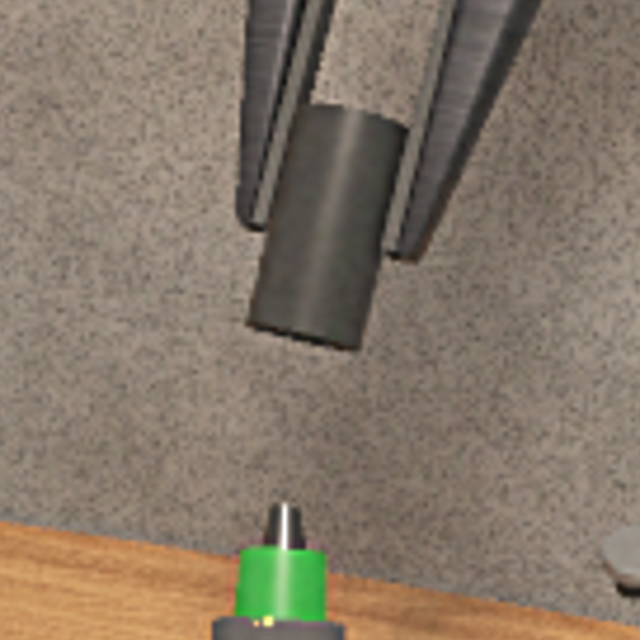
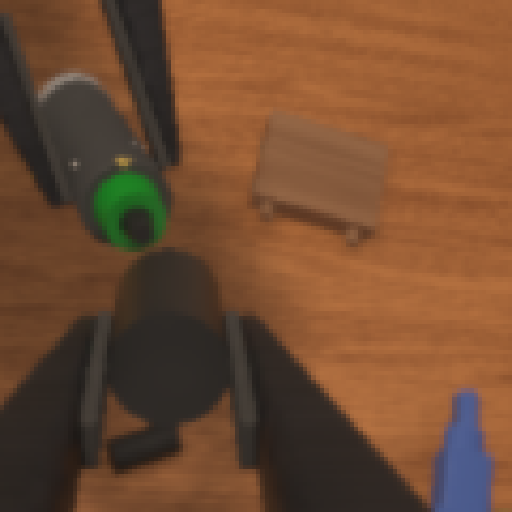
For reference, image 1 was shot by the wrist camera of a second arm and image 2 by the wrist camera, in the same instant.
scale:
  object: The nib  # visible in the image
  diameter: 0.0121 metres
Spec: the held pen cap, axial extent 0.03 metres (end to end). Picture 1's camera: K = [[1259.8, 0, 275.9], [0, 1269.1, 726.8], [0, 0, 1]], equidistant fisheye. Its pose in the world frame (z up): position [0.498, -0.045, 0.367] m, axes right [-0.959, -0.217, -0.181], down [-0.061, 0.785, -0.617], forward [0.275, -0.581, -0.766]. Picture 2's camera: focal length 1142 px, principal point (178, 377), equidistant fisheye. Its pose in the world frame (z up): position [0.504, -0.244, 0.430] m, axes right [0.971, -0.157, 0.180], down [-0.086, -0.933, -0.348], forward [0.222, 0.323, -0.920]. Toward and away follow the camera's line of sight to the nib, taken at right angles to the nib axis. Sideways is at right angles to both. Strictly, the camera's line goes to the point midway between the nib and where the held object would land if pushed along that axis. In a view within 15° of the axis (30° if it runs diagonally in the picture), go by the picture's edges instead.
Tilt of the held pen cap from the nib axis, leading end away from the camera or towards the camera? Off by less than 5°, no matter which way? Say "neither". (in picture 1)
Away
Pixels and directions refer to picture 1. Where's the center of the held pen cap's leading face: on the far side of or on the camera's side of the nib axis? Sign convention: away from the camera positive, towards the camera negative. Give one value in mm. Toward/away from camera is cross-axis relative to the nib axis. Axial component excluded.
0.9
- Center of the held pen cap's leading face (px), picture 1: (302, 339)
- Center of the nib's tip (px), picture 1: (285, 507)
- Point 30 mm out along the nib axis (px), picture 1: (295, 280)
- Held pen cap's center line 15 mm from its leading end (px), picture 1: (328, 229)
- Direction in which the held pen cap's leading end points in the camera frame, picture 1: [-0.23, 0.94, 0.24]
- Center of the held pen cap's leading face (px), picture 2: (168, 297)
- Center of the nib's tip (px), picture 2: (143, 235)
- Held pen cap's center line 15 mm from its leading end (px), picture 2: (168, 330)
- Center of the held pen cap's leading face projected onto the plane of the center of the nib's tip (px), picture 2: (138, 241)
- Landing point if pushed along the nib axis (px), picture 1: (294, 508)
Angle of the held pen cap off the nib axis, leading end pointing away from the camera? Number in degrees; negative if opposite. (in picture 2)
13
